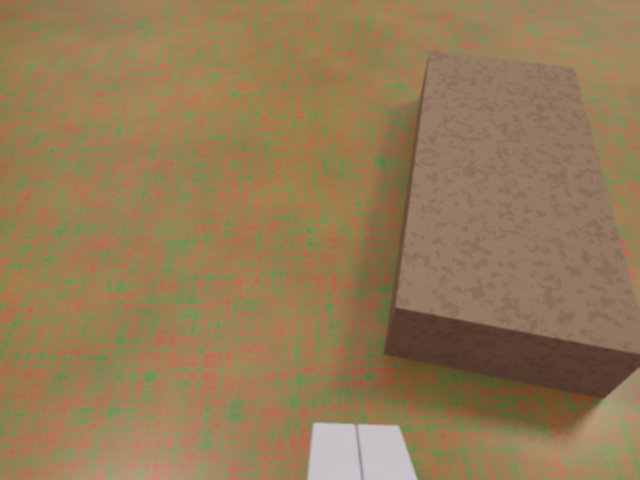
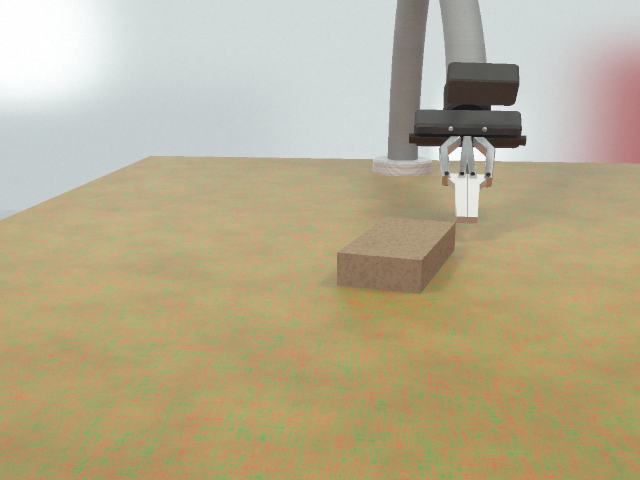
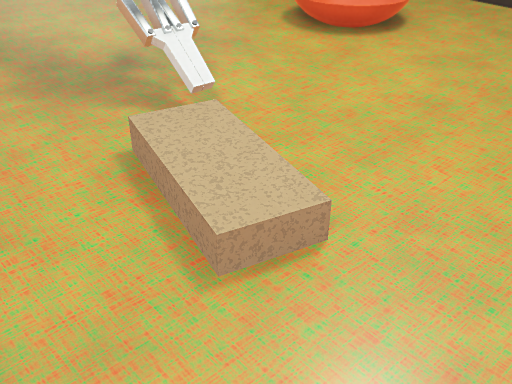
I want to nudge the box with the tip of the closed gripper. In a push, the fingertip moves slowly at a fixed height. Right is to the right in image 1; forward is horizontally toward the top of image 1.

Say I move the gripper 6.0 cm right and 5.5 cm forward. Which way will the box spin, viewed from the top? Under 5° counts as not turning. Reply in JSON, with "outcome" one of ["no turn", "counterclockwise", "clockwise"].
{"outcome": "counterclockwise"}
